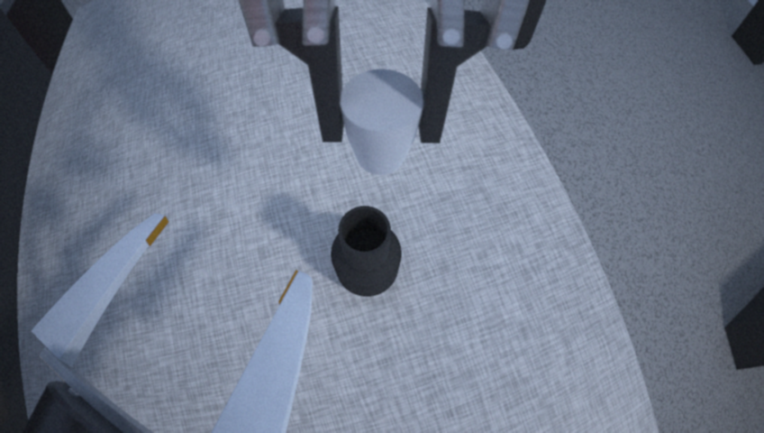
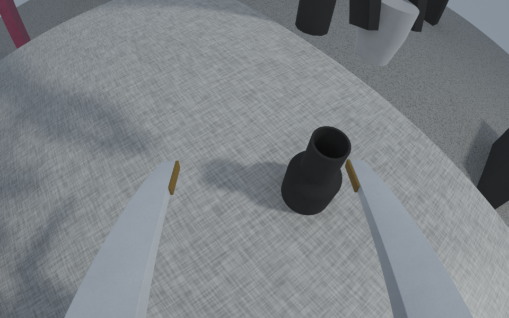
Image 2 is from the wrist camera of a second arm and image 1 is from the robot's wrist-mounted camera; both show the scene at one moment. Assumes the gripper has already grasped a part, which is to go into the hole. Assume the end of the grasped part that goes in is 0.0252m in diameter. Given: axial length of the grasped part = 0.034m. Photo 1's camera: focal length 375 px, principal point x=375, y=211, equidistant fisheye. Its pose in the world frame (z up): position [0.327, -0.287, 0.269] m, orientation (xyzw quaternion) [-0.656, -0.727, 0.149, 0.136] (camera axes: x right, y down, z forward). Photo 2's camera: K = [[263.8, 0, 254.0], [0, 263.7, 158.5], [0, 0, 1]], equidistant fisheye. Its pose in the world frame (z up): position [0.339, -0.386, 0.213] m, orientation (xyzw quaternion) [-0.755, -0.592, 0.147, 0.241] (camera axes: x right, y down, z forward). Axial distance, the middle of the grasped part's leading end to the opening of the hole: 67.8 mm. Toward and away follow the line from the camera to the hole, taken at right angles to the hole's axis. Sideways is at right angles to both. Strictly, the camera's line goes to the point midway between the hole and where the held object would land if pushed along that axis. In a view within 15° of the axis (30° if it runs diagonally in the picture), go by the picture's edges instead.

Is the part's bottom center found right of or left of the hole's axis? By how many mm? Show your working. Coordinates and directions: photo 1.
Bottom at x=380, y=153, hole at x=364, y=229
Gap along the axis ≈ 67.8 mm
Pushed straight in, it lands at x=378, y=218
Its miss has a component of 14.4 px right
Scale that way ≈ 1.8 px/mm
Offset = 14.4 / 1.8 = 8.0 mm
Answer: 8.0 mm right
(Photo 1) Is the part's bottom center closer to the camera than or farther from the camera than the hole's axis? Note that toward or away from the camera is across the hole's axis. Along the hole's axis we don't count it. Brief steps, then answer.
Photo 1: bottom at x=380, y=153, hole at x=364, y=229
Photo 2: bottom at x=371, y=54, hole at x=331, y=142
Let g be the gap along the axis, d the offset away from photo 1's camera, and s the offset to the right in photo 1
s ≈ 8.0 mm
In photo 1 it looks 29.4 mm out along the axis: 0.35 g + 0.93 d - 0.05 s = 29.4
In photo 2 it looks 52.4 mm out along the axis: 0.66 g + 0.46 d + 0.6 s = 52.4
Solving: g = 67.5 mm, d = 6.6 mm
Answer: Farther
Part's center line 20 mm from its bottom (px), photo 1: x=381, y=123
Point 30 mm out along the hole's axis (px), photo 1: x=362, y=207
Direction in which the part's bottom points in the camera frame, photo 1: [0.00, 0.40, 0.92]
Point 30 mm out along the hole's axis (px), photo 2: x=345, y=113
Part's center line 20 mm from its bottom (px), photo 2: x=384, y=23
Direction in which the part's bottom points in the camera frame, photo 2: [-0.06, 0.54, 0.84]
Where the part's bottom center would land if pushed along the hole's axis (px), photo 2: x=335, y=132
